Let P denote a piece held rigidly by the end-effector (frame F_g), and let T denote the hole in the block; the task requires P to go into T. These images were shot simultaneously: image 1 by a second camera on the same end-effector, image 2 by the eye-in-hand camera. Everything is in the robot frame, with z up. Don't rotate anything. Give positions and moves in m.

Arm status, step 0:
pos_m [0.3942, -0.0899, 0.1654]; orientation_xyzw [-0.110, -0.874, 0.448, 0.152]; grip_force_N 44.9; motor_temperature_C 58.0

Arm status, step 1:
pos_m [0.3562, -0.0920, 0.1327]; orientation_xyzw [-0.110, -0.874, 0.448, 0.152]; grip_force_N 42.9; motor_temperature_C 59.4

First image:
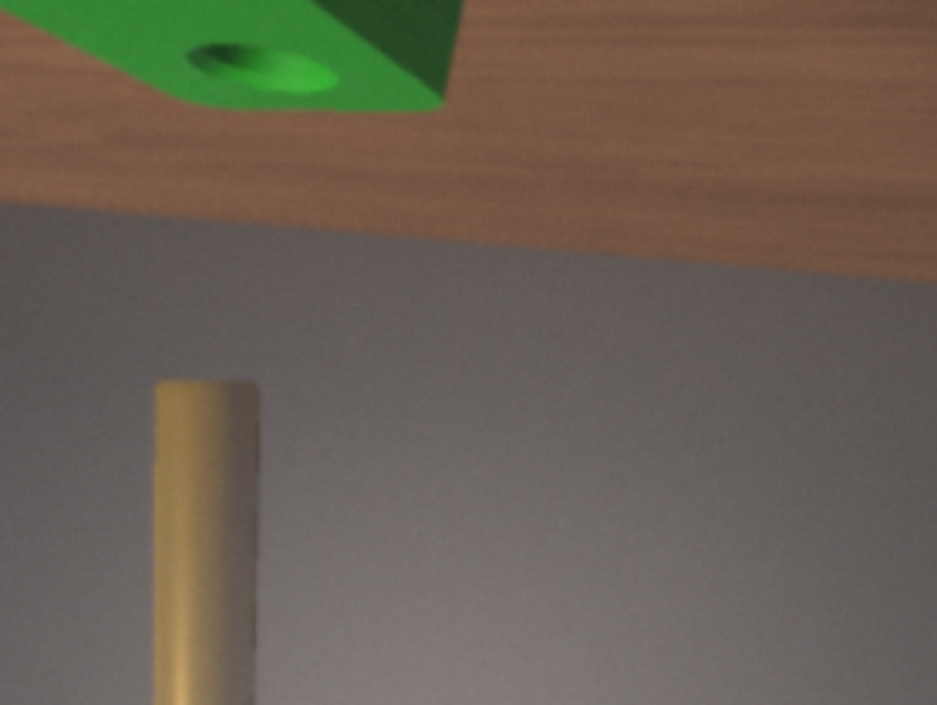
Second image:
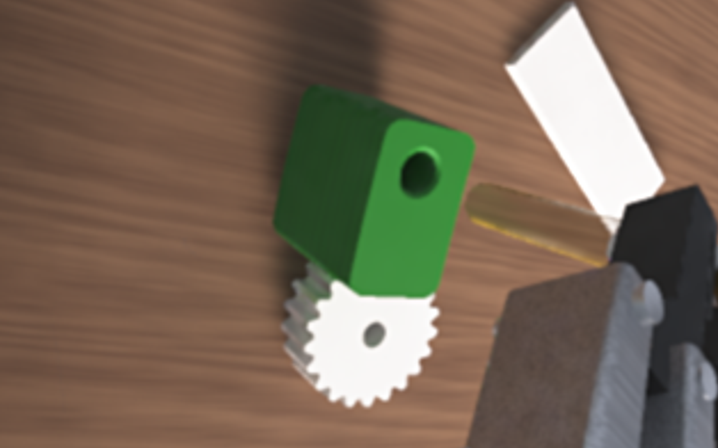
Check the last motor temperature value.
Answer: 59.4 C

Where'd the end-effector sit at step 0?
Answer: [0.3942, -0.0899, 0.1654]

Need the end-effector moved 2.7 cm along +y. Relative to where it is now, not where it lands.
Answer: [0.0000, 0.0270, 0.0000]

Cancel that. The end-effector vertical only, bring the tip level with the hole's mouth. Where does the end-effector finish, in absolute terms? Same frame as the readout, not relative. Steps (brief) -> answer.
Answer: Now at [0.3562, -0.0920, 0.1327]
Move by [0.0000, 0.0000, -0.0247]
x: 0.3562 + 0.0000 = 0.3562
y: -0.0920 + 0.0000 = -0.0920
z: 0.1327 - 0.0247 = 0.1080
=> [0.3562, -0.0920, 0.1080]
